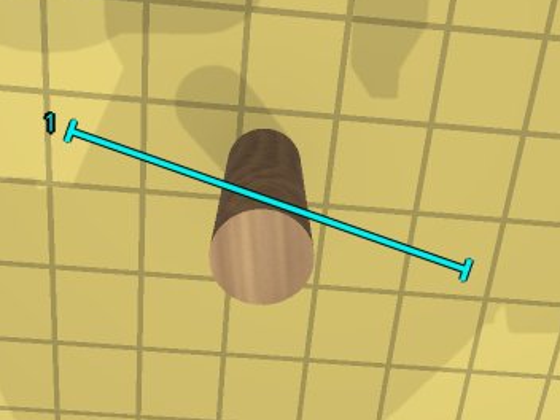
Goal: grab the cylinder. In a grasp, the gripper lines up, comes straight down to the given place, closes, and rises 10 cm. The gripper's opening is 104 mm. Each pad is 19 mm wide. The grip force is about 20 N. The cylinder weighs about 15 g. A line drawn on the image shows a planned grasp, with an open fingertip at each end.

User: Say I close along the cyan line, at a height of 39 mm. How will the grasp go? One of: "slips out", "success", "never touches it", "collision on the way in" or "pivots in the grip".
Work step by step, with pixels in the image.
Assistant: Open fingertips: (70, 131) and (466, 269)
Way in: clear.
The fingers overlap it by 27 mm from their tips.
Width at the pads: 21 mm
Once gripped, the pads press on it head-on.
Weight: about 15 g
Center of mass: (263, 202), 4 mm horizontally from the middle of where it's gripped
The pads can hold that.
Answer: success
